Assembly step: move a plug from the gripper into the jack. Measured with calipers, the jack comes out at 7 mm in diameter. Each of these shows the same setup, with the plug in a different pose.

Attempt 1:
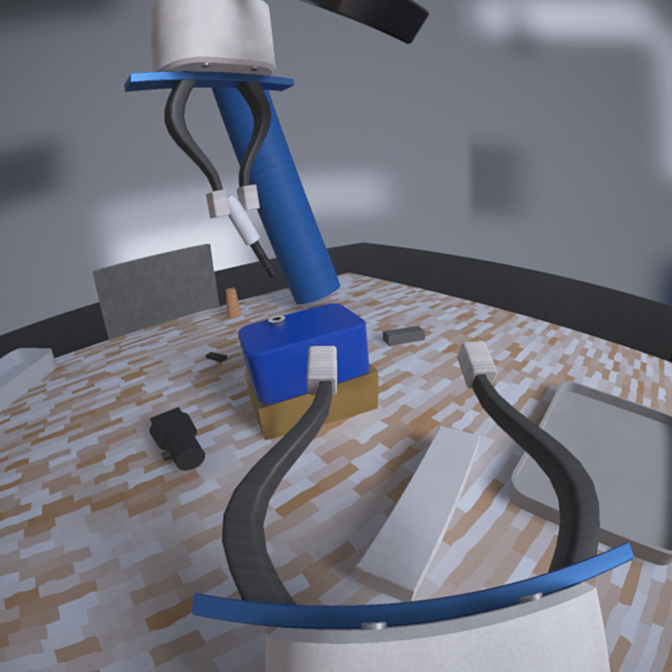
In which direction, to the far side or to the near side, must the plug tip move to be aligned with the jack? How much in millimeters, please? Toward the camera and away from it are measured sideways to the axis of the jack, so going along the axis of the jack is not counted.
Near side, 4 mm

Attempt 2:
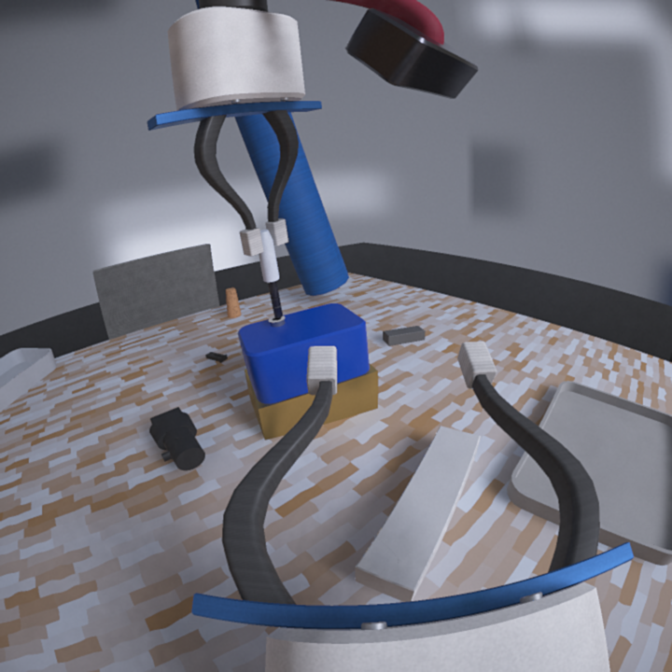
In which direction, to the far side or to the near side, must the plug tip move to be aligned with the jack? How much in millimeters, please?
Near side, 1 mm

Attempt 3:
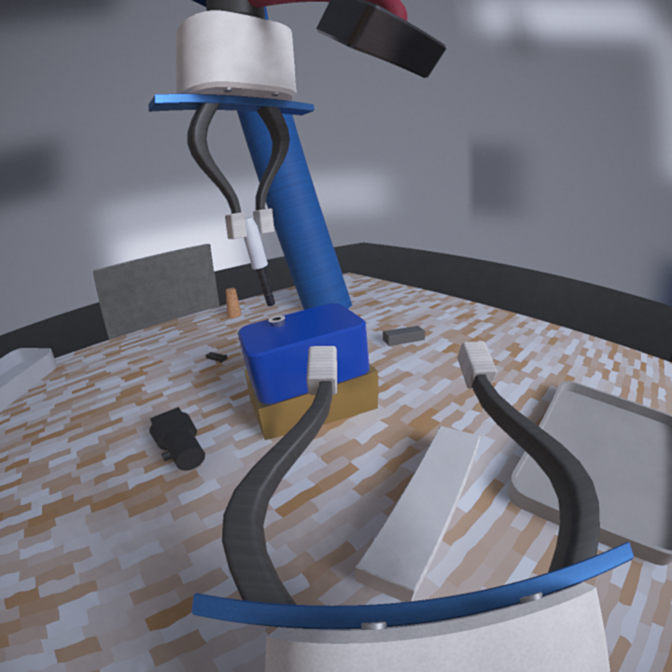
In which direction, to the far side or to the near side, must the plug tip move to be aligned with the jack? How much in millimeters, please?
Near side, 3 mm

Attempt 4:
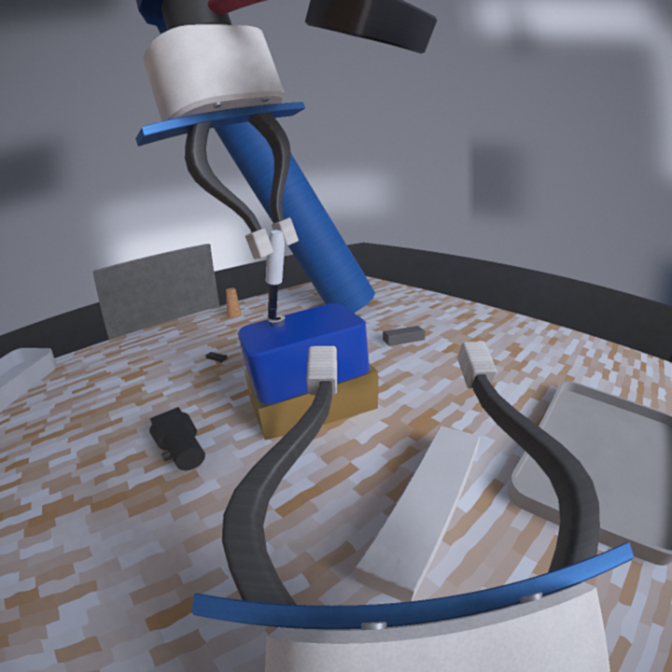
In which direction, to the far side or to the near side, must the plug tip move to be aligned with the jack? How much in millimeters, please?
Far side, 2 mm
